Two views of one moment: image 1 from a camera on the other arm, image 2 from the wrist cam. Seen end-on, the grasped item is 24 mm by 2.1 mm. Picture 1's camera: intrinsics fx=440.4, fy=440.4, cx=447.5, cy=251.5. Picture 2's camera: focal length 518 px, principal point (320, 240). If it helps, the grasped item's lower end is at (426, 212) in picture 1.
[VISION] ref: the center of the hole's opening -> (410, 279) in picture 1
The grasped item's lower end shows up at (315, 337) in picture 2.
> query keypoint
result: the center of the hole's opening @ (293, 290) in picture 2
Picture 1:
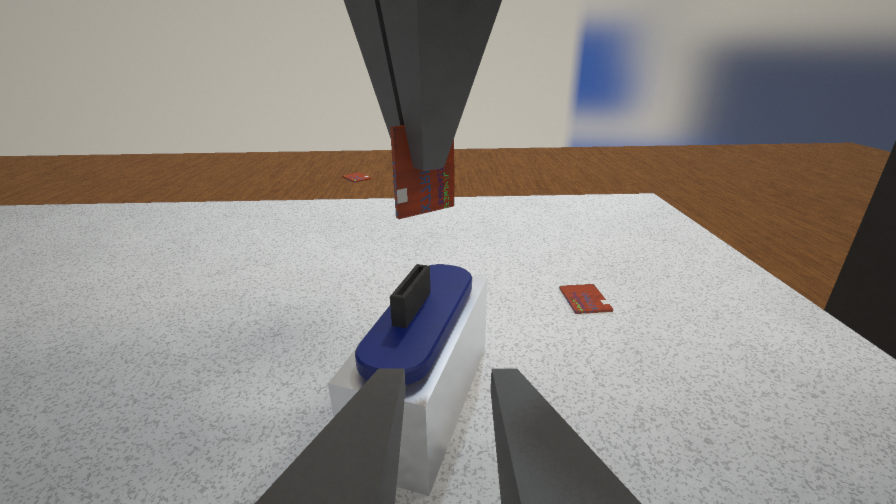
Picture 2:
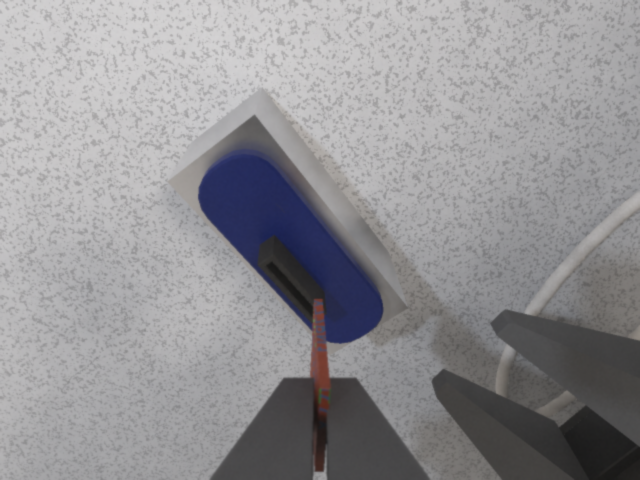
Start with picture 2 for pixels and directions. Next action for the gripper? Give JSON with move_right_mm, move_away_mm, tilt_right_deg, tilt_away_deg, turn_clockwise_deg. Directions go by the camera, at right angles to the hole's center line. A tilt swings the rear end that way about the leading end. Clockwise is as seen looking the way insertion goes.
{"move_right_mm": -6.1, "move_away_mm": 4.3, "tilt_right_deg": 0, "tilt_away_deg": 0, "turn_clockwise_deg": -39}
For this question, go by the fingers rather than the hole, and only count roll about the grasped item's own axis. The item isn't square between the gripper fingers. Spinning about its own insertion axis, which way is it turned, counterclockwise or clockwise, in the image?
clockwise
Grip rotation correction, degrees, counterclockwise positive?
+3°
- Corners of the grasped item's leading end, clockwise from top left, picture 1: (395, 218), (451, 205), (454, 206), (398, 219)
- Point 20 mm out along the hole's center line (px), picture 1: (408, 233)
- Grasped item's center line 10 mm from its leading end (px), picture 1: (425, 186)
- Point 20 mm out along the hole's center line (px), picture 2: (293, 329)
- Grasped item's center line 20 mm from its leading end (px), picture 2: (319, 391)
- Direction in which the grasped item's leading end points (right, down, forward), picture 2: [-0.05, -0.45, 0.89]
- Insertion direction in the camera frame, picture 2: [-0.05, -0.45, 0.89]
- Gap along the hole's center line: 29.7 mm
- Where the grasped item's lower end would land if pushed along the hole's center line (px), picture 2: (312, 278)
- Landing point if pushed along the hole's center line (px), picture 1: (428, 282)
